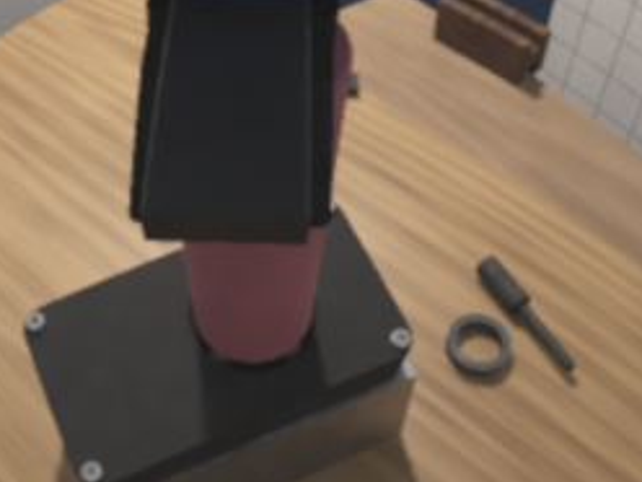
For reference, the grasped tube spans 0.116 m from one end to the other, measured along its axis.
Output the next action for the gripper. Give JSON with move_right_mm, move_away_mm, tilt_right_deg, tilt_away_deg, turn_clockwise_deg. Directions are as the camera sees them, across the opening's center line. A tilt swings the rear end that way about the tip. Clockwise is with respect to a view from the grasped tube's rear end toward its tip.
{"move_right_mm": -0.1, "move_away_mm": -0.1, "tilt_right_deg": 0, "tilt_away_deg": 0, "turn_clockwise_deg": 0}
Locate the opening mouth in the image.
[252, 312]
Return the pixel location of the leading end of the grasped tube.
[253, 307]
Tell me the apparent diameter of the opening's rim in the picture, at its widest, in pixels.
117 px
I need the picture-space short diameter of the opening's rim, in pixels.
105 px
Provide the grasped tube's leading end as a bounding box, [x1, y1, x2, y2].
[194, 257, 311, 362]
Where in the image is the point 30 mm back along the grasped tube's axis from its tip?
[252, 262]
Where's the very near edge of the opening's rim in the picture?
[252, 367]
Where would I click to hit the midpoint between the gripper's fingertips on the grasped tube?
[244, 96]
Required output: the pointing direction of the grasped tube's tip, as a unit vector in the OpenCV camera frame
[-0.06, 0.30, 0.95]
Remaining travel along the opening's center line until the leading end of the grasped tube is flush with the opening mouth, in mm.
3.6 mm
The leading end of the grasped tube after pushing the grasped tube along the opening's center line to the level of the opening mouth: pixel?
[253, 312]
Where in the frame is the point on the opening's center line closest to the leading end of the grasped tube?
[252, 308]
